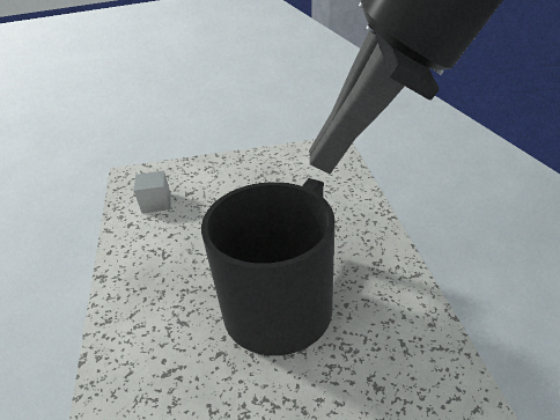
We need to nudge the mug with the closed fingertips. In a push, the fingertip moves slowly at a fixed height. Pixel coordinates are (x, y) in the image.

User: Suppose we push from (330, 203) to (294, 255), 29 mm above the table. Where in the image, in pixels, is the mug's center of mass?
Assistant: (278, 269)

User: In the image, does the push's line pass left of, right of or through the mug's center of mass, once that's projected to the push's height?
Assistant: Through it

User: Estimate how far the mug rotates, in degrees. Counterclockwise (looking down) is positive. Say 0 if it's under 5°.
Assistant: 0
